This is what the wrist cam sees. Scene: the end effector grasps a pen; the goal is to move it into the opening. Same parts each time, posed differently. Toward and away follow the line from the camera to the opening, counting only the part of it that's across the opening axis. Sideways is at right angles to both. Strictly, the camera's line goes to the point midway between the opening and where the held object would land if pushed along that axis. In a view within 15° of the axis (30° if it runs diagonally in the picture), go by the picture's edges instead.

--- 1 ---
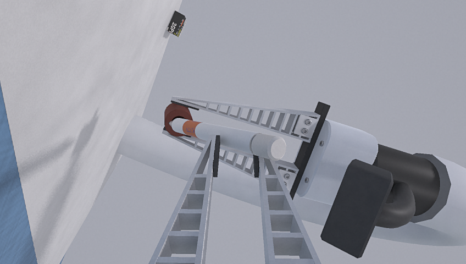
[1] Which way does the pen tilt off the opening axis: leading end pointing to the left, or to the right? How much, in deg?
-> left, 20 deg
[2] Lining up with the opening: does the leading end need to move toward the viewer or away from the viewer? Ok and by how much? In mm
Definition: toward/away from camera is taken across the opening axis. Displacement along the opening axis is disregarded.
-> away, 2 mm
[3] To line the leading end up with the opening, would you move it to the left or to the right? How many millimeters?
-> right, 7 mm
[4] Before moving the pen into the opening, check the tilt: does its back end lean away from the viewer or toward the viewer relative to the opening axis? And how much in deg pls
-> toward, 8 deg

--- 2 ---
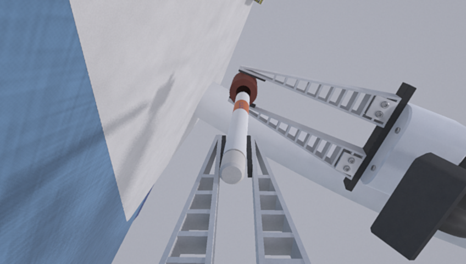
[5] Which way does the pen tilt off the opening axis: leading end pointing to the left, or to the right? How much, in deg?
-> 0 deg
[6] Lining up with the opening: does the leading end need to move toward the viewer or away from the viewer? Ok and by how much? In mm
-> away, 1 mm
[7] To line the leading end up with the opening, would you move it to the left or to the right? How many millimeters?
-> 0 mm
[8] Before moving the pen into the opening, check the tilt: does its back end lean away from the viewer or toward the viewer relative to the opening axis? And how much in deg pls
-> 0 deg

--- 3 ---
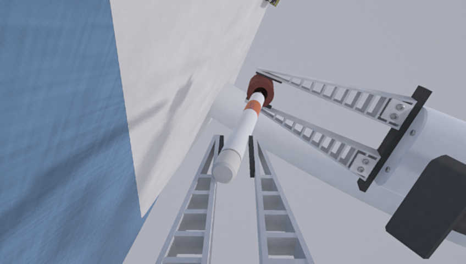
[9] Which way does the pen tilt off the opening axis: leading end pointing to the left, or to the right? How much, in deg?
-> right, 6 deg
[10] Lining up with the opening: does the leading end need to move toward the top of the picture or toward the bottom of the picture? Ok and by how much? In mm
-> down, 4 mm
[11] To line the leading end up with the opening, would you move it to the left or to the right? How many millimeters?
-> 0 mm
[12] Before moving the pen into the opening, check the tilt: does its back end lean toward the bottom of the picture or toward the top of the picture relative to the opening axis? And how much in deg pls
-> 0 deg

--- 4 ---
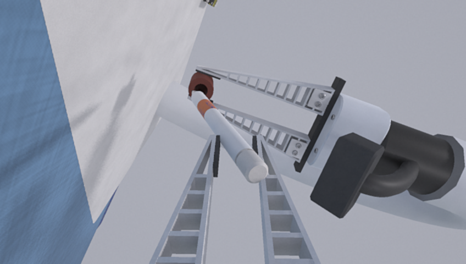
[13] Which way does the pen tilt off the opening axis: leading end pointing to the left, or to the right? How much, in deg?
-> left, 15 deg
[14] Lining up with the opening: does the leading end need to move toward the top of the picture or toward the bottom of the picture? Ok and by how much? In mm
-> down, 8 mm
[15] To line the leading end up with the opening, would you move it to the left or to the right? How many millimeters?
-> right, 5 mm
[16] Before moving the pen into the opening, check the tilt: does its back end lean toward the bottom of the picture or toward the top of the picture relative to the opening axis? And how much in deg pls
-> down, 1 deg

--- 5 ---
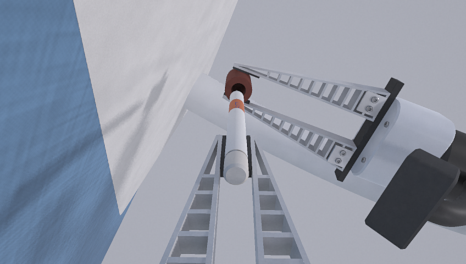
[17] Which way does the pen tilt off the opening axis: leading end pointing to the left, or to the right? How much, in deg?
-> 0 deg
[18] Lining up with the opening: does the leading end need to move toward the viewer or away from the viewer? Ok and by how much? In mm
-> away, 1 mm
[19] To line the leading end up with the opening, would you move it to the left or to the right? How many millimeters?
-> right, 1 mm
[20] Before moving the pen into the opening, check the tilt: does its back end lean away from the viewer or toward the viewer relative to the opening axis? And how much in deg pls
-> toward, 3 deg

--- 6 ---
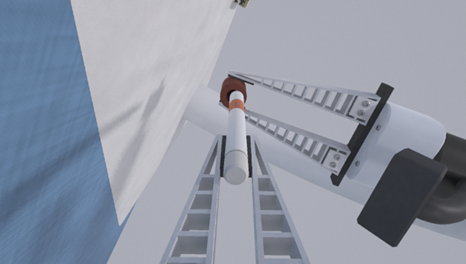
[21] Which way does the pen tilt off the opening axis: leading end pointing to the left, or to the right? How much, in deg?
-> 0 deg
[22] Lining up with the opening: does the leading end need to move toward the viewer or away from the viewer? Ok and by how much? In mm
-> away, 7 mm
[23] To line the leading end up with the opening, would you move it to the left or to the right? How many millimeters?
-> left, 3 mm
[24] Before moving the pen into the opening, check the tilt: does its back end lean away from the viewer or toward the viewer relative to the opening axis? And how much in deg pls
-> 0 deg

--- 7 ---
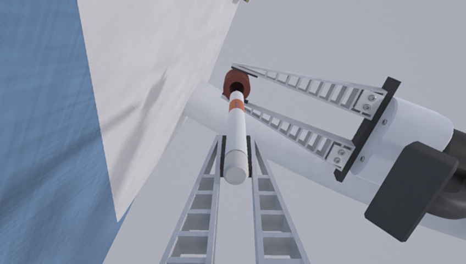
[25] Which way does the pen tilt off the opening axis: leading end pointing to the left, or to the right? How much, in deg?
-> 0 deg
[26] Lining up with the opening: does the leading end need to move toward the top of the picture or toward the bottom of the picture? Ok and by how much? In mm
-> 0 mm
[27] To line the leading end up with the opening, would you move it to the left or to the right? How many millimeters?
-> 0 mm
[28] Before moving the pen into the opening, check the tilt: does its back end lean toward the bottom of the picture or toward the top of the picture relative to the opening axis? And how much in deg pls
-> 0 deg

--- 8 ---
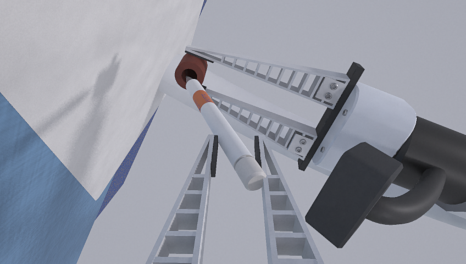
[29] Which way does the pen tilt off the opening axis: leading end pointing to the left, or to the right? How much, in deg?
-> left, 20 deg
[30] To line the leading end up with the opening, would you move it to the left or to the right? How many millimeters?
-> right, 2 mm
